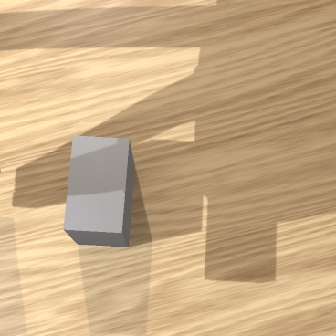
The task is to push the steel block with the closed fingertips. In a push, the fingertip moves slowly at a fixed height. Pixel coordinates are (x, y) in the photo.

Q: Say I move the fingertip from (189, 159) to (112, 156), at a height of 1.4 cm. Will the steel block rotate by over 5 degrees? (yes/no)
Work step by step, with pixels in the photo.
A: In the photo, it goes mostly left.
The center of mass is at (102, 194).
The push's line passes above the center of mass.
Pushing left, above the center of mass, turns it counterclockwise.
Answer: yes
